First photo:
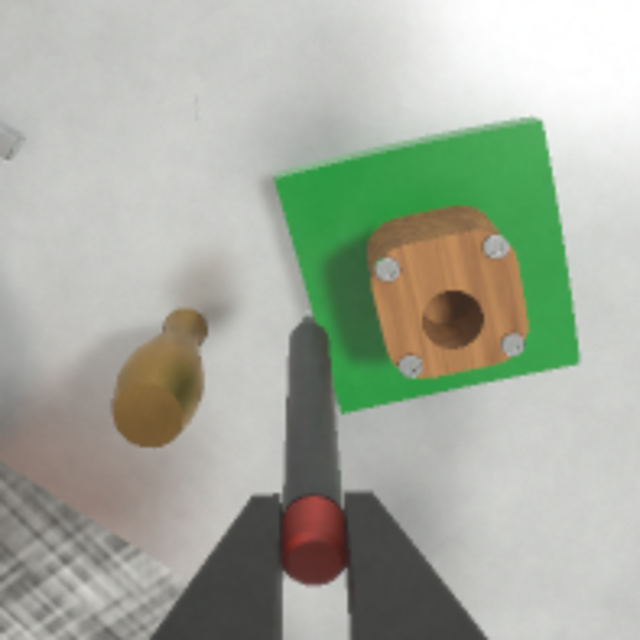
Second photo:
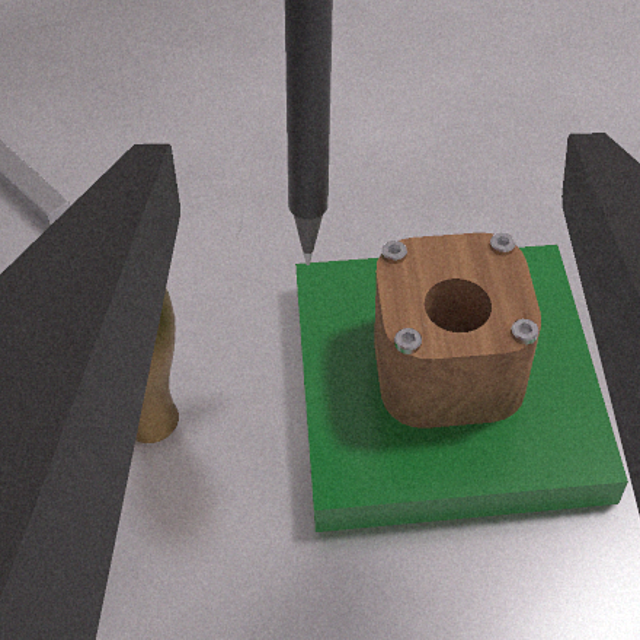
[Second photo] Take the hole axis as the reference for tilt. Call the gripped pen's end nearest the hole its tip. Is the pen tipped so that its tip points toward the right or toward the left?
Its tip points toward the left.
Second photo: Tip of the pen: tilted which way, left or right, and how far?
2° to the left
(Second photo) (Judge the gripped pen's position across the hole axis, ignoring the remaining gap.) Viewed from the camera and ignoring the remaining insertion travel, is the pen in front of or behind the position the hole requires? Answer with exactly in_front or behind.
behind
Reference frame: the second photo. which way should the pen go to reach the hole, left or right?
right
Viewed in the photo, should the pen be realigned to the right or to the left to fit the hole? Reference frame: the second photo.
Right
